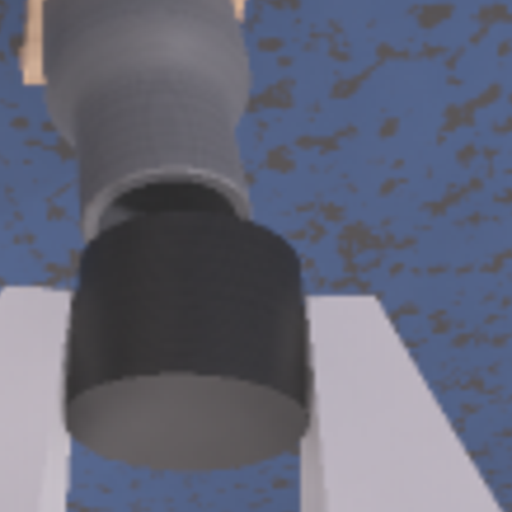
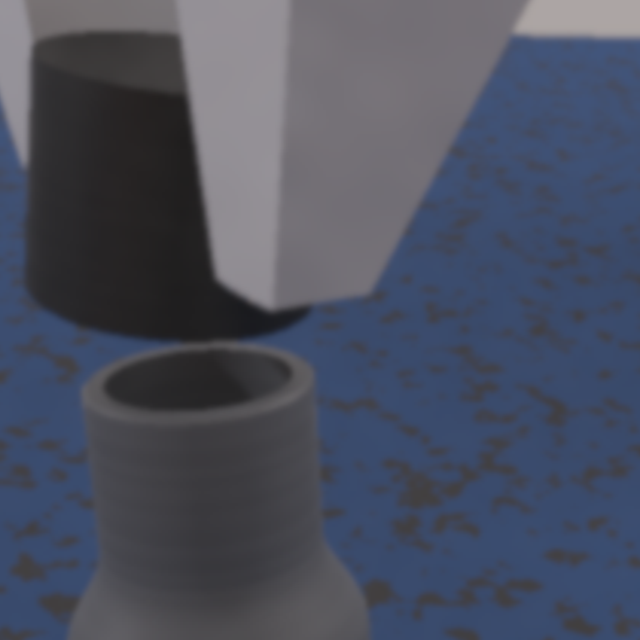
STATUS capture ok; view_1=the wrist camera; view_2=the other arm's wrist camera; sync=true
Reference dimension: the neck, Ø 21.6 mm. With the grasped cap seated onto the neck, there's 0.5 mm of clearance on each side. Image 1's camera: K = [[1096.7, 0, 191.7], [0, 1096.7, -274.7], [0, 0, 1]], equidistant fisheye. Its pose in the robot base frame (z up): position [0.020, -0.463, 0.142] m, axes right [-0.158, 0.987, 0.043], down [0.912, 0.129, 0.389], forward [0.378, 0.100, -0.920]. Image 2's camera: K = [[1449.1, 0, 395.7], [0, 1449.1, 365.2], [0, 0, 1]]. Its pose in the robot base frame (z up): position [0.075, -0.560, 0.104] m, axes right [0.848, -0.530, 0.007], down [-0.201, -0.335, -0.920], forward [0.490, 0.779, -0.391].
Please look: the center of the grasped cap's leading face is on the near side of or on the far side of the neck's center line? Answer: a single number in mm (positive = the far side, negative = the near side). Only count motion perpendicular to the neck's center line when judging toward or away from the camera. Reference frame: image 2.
1

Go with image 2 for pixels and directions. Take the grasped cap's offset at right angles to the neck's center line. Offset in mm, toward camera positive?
-1 mm

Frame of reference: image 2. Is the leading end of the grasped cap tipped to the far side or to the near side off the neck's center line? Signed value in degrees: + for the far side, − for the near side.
4

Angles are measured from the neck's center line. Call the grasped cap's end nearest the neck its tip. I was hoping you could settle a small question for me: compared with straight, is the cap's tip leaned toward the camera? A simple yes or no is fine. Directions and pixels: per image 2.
No

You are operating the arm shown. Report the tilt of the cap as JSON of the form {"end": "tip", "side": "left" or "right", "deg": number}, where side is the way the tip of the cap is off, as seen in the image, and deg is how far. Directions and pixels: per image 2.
{"end": "tip", "side": "left", "deg": 8}

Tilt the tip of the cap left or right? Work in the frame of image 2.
Right

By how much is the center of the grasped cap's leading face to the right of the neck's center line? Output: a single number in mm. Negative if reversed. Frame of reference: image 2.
-2

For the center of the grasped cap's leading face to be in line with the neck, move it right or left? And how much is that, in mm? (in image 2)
right, 2 mm
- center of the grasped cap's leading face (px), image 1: (190,271)
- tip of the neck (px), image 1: (167,227)
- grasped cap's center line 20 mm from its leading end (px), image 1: (186,418)
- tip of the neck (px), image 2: (198,378)
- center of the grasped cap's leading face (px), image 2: (171,290)
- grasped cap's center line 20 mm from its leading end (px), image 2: (186,74)
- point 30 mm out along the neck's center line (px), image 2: (171,51)
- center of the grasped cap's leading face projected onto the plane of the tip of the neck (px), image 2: (178,375)
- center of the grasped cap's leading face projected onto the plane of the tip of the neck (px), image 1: (182,221)

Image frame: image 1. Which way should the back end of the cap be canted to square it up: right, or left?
It should be canted right.

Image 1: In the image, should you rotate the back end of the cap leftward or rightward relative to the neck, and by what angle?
Rightward, 8°
